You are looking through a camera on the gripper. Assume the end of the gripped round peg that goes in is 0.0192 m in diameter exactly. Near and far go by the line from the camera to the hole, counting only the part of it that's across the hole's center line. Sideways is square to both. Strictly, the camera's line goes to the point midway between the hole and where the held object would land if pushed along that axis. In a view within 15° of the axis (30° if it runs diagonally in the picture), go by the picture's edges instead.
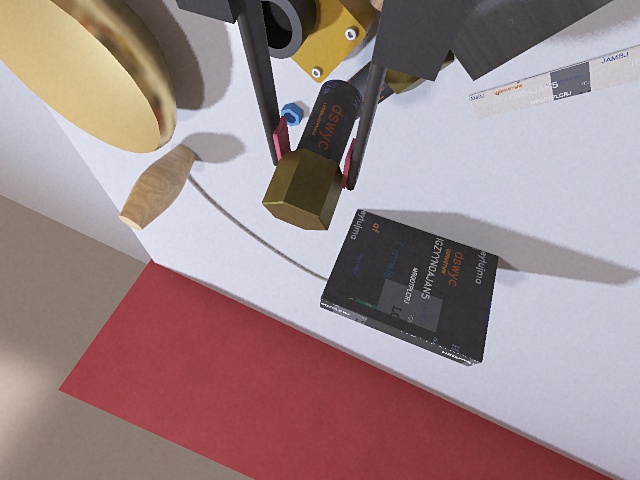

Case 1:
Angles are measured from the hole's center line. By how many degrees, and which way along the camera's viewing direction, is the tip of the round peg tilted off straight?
10° toward the camera
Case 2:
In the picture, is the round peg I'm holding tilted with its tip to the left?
Yes
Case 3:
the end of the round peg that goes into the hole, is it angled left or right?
left
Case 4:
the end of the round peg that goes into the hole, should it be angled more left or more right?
right
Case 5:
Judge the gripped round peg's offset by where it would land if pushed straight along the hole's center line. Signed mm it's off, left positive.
-40 mm
